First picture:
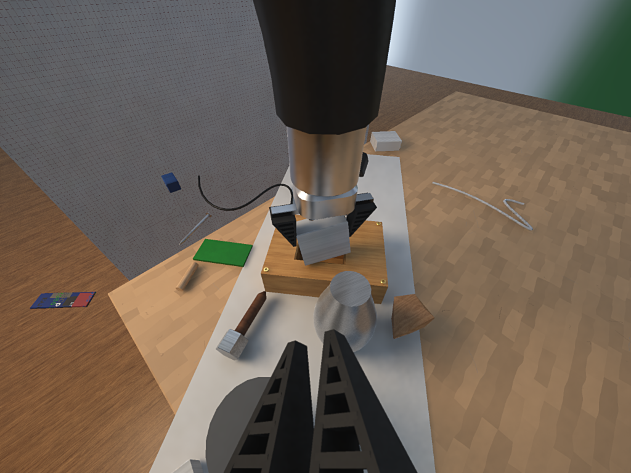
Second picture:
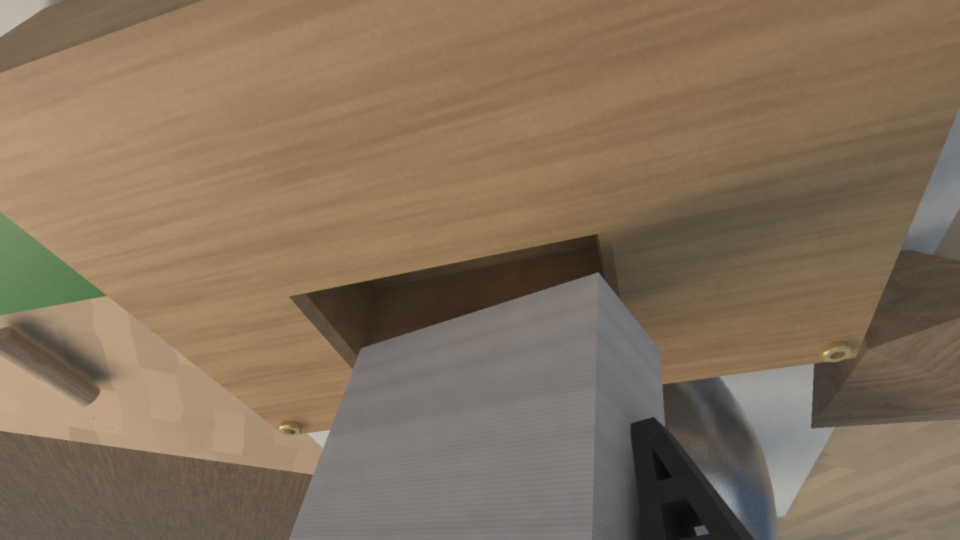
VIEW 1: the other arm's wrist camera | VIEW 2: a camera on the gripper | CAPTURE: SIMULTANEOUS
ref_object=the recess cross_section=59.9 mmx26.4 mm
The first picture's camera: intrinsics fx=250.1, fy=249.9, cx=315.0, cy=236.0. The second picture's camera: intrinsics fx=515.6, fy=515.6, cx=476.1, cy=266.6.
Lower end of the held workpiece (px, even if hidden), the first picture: (325, 252)
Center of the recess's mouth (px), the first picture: (320, 252)
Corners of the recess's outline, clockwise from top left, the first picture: (299, 242), (344, 247), (343, 263), (295, 258)
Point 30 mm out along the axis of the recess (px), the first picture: (321, 236)
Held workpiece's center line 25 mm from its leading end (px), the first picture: (322, 238)
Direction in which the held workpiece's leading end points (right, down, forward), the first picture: [0.16, 0.70, 0.70]
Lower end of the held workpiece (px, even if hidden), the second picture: (497, 345)
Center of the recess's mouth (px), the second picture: (462, 314)
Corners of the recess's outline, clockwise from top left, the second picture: (302, 300), (599, 241), (614, 327), (360, 368)
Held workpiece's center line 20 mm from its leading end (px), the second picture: (481, 439)
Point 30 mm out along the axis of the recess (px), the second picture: (457, 454)
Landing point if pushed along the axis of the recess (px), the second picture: (497, 320)
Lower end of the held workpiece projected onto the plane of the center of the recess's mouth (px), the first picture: (325, 255)
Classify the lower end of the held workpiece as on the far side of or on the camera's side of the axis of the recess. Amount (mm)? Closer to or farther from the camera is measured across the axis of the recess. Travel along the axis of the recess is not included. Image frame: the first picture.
4 mm to the camera's side
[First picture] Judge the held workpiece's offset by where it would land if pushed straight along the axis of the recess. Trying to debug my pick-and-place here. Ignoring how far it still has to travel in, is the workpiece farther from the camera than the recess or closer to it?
Closer
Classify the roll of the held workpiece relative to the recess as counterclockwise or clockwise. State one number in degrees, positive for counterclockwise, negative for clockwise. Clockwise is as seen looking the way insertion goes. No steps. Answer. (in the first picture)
20
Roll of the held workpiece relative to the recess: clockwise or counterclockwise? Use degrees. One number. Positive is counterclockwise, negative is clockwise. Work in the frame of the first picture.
20
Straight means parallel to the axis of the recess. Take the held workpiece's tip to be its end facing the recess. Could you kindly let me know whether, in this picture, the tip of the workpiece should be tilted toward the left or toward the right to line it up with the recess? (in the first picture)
The tip should be tilted toward the left.
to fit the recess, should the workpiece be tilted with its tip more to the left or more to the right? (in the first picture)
left
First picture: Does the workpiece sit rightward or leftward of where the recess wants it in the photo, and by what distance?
Rightward, 6 mm
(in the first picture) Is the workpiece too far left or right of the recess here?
right
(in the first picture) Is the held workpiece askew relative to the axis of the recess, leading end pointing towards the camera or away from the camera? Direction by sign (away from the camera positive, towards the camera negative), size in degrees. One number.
-1
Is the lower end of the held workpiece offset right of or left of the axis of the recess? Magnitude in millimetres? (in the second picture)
7 mm right
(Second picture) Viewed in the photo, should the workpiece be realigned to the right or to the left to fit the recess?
Left
